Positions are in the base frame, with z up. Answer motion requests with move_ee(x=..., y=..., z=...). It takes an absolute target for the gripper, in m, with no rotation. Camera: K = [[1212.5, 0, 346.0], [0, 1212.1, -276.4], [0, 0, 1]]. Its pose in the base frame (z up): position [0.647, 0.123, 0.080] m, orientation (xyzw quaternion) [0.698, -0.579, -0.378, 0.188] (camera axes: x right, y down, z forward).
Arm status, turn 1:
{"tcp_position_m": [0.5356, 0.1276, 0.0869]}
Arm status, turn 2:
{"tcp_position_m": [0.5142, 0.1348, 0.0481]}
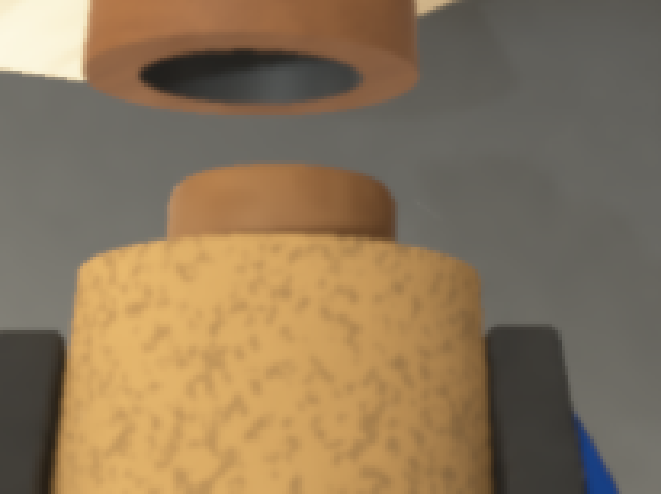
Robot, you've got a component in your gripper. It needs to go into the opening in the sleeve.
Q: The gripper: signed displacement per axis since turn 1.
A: [-0.0214, 0.0072, -0.0388]
